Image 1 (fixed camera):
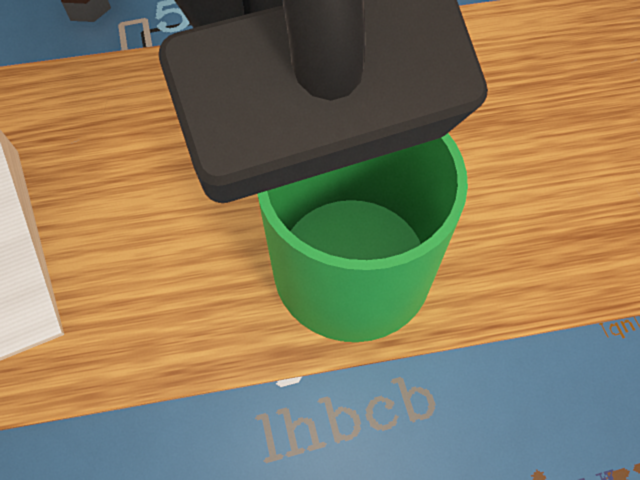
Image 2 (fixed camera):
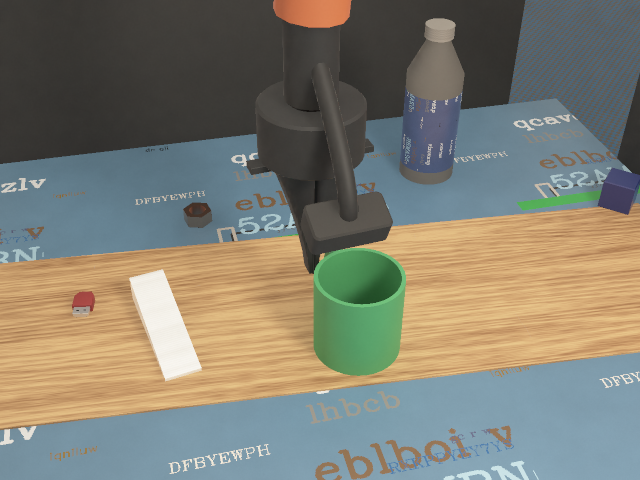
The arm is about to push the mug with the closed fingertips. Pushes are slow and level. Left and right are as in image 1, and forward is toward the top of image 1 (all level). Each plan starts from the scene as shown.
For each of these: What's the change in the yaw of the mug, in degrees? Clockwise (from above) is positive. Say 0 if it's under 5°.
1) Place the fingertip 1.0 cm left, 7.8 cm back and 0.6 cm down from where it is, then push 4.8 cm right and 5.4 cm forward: 19
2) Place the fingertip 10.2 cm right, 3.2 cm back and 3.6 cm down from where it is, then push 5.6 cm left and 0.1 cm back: 0
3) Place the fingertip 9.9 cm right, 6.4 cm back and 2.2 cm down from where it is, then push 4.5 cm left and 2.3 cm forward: 0
